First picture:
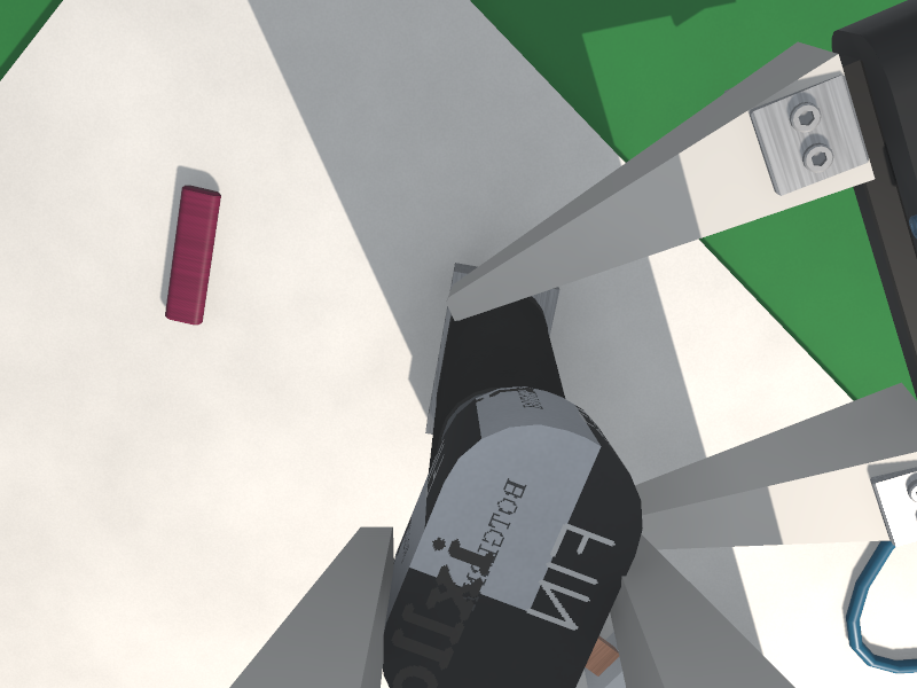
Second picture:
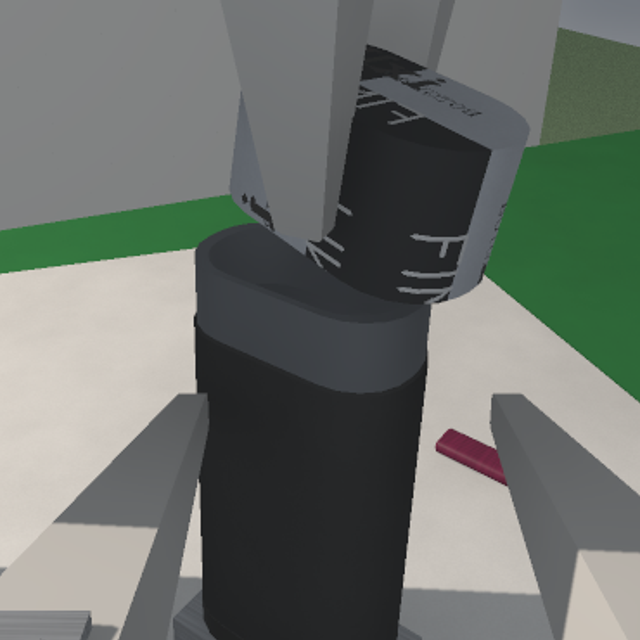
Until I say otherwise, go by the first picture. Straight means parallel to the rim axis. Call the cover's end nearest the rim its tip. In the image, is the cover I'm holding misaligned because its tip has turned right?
No
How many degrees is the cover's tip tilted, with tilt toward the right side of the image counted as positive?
-2.5°
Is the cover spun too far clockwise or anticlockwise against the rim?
clockwise
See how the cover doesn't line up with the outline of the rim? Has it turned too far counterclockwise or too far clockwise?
clockwise
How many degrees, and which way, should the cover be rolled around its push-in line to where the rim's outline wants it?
11.9° counterclockwise.
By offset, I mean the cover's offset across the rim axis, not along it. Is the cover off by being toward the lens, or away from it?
Toward the lens, 8.4 mm.
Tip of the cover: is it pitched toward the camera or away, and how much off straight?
Away, 8.6°
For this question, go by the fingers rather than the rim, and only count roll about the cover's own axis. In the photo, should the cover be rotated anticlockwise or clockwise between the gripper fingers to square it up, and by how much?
It should be rotated 21.9° anticlockwise between the fingers.
